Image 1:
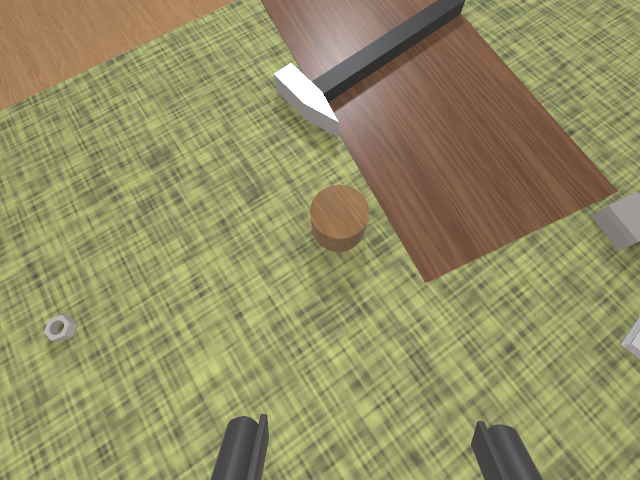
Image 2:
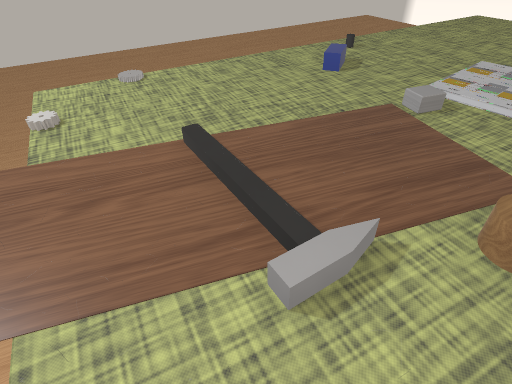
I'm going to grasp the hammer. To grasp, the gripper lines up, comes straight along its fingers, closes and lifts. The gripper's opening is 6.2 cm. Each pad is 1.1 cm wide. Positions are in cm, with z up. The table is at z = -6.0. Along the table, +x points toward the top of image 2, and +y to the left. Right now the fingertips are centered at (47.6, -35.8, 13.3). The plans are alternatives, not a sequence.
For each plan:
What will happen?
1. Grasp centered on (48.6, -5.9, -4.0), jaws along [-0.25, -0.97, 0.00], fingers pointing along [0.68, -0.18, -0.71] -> It slips out of the fingers as they lift.
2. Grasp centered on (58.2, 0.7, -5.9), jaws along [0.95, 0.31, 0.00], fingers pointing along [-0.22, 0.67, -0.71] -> A finger hits the hammer on the way in.
